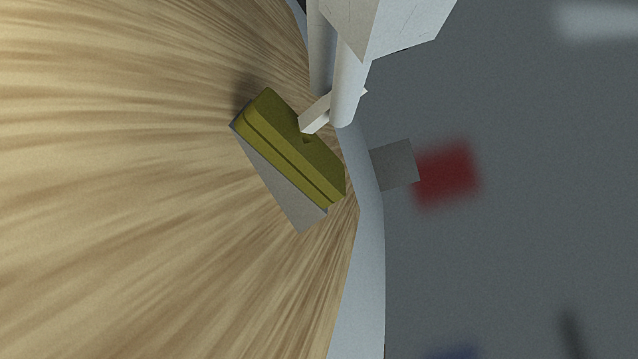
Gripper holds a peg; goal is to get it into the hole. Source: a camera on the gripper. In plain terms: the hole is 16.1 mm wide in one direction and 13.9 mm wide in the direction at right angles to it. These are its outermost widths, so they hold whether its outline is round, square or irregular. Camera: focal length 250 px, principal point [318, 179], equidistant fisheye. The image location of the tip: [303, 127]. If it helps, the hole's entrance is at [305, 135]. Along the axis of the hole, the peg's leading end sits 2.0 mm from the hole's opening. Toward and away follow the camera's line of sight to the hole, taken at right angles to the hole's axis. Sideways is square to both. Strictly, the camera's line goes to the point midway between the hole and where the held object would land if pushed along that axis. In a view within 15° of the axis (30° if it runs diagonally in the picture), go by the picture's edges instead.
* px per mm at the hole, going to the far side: 0.6
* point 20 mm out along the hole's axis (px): [332, 115]
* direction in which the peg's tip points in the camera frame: [-0.74, 0.52, 0.42]
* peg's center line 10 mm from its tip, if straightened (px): [316, 117]
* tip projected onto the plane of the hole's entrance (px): [300, 130]
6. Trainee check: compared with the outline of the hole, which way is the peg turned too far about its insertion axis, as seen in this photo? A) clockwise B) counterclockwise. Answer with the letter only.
A
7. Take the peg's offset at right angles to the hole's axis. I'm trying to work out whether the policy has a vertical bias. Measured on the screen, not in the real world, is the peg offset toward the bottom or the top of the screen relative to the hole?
Top
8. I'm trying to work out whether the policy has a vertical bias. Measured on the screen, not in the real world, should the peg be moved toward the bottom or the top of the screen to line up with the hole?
Bottom
